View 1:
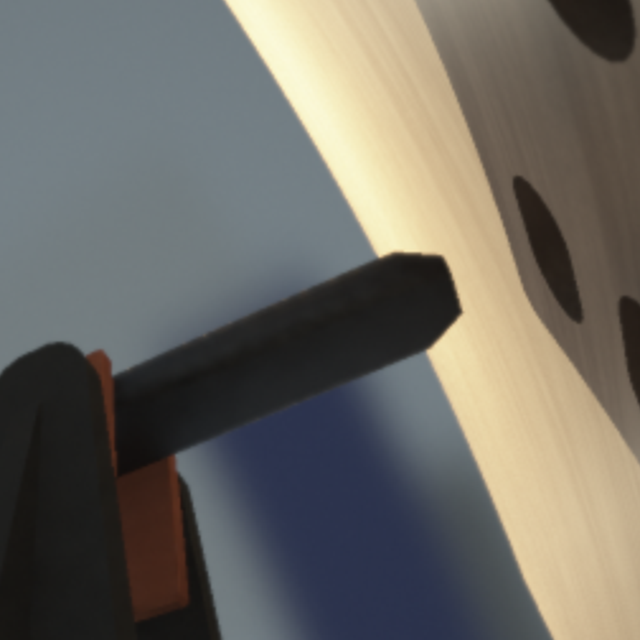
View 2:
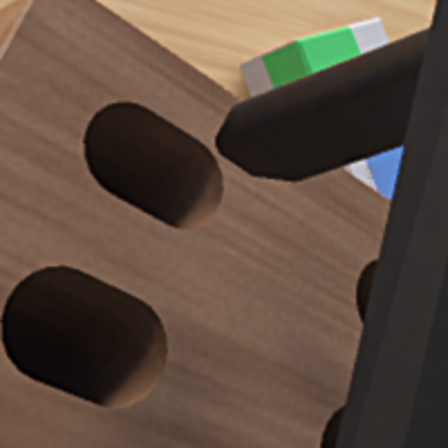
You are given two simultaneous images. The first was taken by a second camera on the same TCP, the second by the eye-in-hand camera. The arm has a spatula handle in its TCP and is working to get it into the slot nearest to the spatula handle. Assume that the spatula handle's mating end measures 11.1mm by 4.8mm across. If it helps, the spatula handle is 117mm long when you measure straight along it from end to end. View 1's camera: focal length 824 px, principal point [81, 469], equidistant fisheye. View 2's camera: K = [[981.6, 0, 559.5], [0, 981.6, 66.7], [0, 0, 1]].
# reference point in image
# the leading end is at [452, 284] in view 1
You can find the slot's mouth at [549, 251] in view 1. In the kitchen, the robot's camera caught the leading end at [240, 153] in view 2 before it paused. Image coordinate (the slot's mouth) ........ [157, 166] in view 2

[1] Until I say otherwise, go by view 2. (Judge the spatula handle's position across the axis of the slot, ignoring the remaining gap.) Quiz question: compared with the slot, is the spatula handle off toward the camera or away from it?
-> Away from it

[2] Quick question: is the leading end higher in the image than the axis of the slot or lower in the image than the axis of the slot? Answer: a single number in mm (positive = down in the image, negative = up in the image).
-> 2

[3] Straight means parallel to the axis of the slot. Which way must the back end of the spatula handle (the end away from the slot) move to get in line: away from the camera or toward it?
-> Toward it

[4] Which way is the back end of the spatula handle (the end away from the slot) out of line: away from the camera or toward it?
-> Away from the camera
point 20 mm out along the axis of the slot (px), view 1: [369, 348]
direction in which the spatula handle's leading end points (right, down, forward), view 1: [0.86, -0.36, -0.36]
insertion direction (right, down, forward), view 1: [0.82, -0.44, -0.37]
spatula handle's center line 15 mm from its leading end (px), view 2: [356, 111]
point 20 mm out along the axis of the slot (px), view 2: [289, 113]
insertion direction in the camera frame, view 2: [-0.82, 0.30, 0.49]
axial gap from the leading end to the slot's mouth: 10 mm
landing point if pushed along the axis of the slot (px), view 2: [175, 178]
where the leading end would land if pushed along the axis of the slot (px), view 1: [545, 234]
